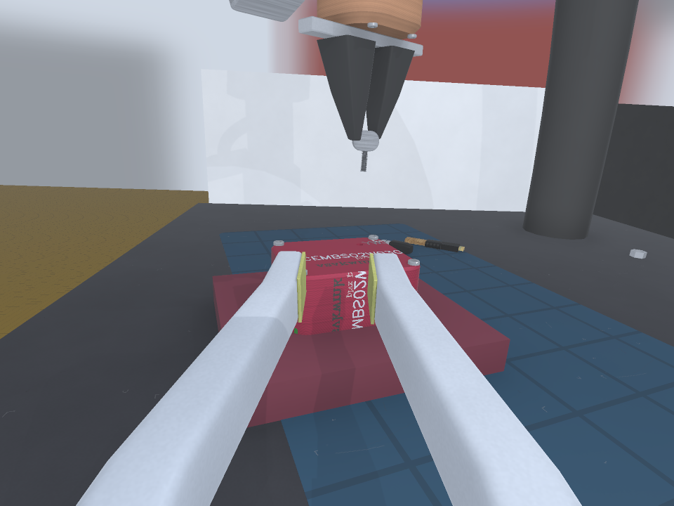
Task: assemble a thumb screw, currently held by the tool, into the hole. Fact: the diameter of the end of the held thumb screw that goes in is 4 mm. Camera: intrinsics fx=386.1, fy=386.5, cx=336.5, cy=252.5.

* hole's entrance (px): [359, 244]
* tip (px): [363, 171]
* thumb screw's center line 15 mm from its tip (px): [365, 145]
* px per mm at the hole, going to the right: 1.6
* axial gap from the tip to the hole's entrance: 46.1 mm
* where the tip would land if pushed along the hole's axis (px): [358, 243]

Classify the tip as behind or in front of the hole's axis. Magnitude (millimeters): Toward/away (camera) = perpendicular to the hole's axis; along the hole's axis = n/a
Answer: Hard to tell from this view: probably between 0.0 mm and 10.0 mm behind. A closer look or another angle would help.

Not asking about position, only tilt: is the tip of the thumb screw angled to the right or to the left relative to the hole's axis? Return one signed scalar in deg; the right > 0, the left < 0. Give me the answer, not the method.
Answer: -1

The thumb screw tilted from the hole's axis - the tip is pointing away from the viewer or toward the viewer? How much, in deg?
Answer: toward, 1 degree
